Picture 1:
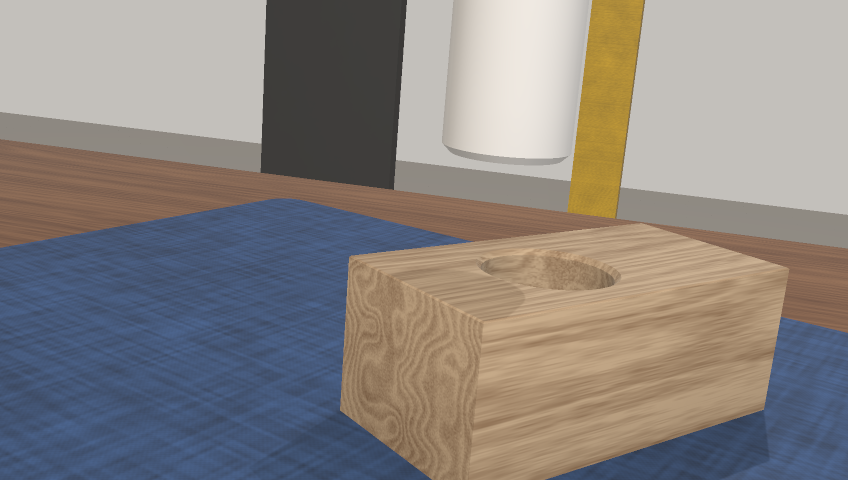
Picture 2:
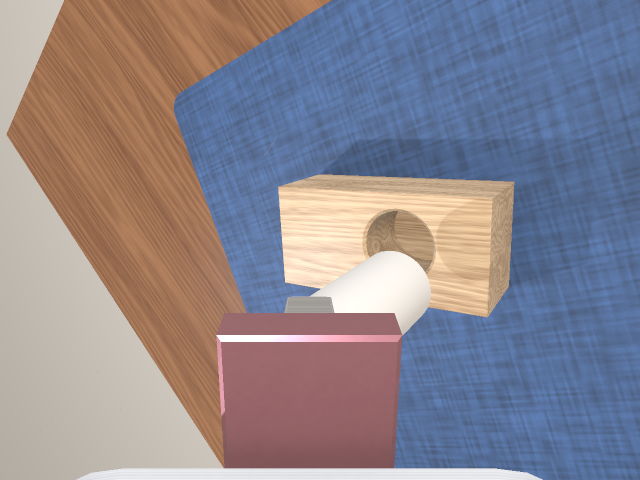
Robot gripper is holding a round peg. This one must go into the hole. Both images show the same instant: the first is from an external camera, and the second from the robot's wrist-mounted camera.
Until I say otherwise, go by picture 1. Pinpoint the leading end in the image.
(505, 154)
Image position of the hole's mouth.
(547, 267)
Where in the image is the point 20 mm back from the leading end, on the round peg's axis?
(514, 66)
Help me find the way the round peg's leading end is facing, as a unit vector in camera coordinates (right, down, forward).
[-0.08, 0.97, 0.25]
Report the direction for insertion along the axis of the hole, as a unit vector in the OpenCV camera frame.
[-0.08, 0.97, 0.25]
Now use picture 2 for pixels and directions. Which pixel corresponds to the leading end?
(395, 286)
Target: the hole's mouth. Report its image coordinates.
(397, 247)
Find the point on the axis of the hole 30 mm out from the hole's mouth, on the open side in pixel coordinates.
(366, 267)
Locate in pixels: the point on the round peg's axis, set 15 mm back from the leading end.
(379, 299)
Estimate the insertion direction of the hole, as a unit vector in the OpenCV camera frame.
[0.53, -0.26, 0.81]
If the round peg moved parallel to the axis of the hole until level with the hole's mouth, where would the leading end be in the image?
(420, 266)
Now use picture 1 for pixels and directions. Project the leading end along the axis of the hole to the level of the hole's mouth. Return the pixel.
(494, 264)
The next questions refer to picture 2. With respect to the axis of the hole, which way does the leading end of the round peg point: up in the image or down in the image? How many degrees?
0°
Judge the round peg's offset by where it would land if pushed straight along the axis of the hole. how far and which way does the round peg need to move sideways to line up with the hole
10.7 mm left
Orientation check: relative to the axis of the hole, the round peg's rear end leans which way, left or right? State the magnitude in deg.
0°
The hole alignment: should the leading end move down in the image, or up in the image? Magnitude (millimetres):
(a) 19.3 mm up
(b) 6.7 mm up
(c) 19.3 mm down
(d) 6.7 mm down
b
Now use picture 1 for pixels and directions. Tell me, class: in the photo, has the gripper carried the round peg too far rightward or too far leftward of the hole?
It has carried it too far leftward.
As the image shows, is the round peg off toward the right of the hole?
No
